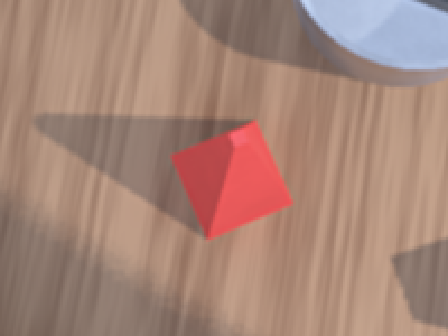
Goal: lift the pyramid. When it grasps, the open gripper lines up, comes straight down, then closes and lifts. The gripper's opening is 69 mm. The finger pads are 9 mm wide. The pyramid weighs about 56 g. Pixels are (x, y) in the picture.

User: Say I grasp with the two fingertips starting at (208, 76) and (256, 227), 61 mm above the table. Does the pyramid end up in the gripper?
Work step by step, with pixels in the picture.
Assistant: Way in: clear.
The fingers overlap it by 22 mm from their tips.
Width at the pads: 16 mm
Once gripped, the pads press on it about 15° from head-on.
Weight: about 56 g
Center of mass: (233, 168), 2 mm horizontally from the middle of where it's gripped
The pads can hold that.
Answer: Yes
